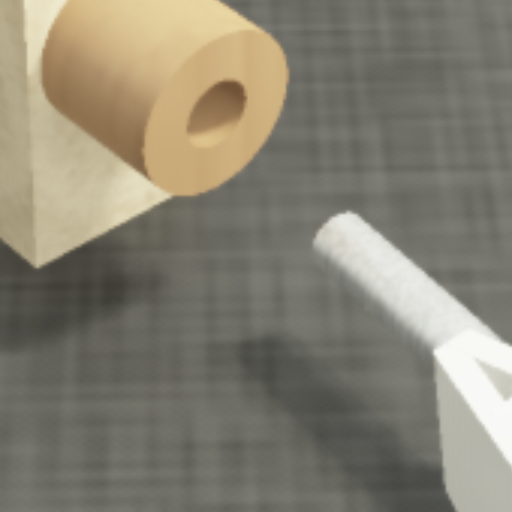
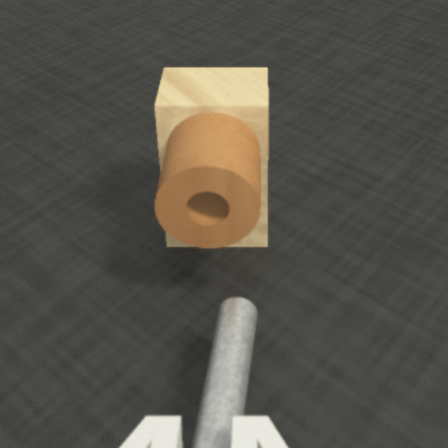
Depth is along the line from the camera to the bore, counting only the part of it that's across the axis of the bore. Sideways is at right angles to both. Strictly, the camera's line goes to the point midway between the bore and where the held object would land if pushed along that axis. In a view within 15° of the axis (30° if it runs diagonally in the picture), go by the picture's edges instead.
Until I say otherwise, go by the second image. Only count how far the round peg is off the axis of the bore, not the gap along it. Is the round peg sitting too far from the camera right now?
Yes

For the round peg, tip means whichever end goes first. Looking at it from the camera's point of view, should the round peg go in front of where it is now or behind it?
front

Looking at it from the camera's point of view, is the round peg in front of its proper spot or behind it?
behind

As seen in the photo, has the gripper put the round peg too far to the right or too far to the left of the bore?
It has put it too far to the right.

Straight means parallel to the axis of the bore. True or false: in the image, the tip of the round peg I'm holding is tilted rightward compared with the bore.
True

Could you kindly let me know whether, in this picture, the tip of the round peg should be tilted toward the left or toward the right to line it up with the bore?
The tip should be tilted toward the left.
